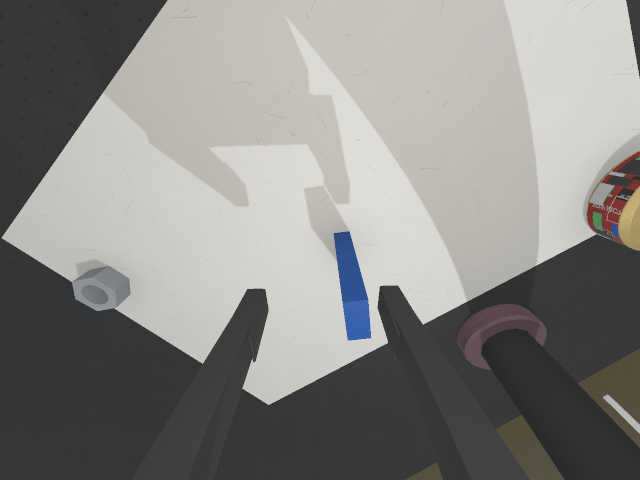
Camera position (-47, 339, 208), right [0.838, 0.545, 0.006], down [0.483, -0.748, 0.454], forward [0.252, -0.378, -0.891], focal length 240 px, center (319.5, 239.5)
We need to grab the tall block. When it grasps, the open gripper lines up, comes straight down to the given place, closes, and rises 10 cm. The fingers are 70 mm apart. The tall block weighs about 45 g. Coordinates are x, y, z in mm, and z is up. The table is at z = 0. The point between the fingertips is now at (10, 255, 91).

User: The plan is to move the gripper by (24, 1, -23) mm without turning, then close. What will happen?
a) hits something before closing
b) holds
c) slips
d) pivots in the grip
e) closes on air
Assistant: b

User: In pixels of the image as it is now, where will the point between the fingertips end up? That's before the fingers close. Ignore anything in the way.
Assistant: (350, 290)
